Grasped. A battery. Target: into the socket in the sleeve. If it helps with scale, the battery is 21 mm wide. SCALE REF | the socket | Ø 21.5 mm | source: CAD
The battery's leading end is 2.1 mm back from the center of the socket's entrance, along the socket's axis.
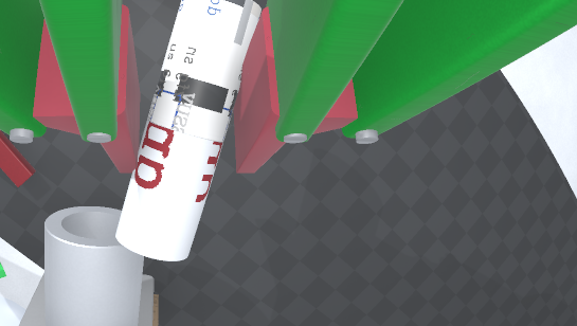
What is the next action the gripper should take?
Swing the battery's back end 10.4° to the left and 5.3° toward the viewer, pivoting on its tip. Shift the battery 16.9 mm to the left and 16.5 mm away from the viewer. Then guide it straight in.
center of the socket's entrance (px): [95, 224]
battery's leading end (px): [151, 245]
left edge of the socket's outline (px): [61, 221]
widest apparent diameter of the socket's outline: 68 px
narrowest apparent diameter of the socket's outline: 27 px
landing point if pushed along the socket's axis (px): [151, 252]
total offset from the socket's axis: 23.6 mm
